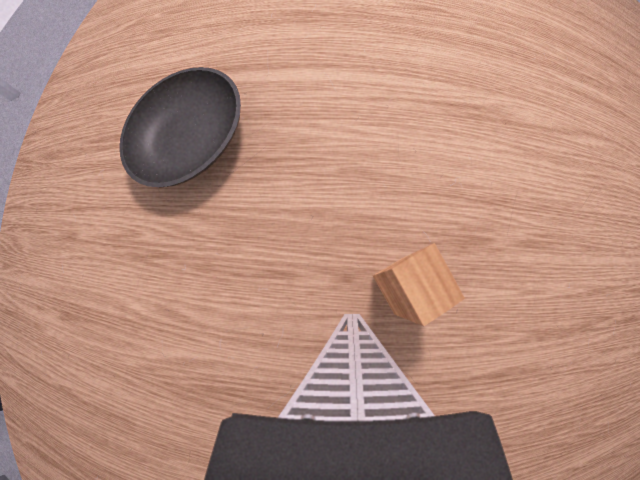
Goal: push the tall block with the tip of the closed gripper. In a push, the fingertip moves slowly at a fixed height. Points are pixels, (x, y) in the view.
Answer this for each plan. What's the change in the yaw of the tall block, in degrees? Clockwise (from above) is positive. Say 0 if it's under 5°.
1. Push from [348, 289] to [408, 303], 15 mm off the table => -36
